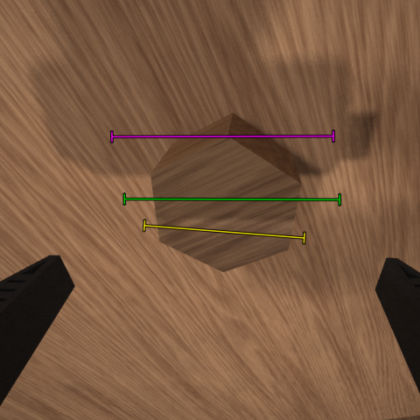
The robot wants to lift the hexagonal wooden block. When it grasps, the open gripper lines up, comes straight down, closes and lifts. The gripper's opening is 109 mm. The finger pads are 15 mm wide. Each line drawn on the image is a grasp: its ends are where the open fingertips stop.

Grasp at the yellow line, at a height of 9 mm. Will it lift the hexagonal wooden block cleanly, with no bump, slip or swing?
No.
